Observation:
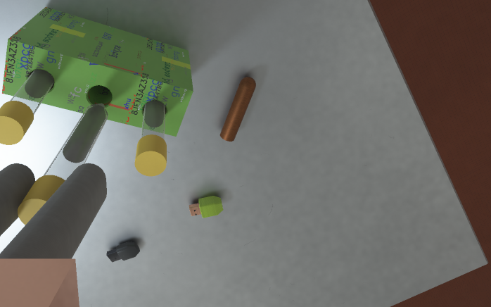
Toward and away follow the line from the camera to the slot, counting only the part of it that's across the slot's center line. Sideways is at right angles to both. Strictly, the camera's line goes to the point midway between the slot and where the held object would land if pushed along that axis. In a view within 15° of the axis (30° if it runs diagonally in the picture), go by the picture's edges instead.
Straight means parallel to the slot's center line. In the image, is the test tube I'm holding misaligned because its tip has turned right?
Yes

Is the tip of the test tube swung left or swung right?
It's swung right.

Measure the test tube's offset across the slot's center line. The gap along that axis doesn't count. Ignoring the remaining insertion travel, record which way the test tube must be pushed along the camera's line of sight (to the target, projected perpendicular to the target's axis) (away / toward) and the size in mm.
Toward, 5 mm

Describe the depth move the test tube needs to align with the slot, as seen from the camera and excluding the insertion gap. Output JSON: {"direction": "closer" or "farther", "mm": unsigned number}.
{"direction": "closer", "mm": 5}

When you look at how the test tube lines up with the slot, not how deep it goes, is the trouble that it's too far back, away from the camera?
Yes

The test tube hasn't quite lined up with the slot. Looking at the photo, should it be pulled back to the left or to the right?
It should be pulled back to the left.

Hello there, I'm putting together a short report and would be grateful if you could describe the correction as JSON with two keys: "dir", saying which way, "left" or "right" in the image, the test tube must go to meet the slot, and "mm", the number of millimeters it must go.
{"dir": "left", "mm": 3}

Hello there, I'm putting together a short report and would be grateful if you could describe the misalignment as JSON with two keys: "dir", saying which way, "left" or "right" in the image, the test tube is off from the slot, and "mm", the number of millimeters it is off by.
{"dir": "right", "mm": 3}
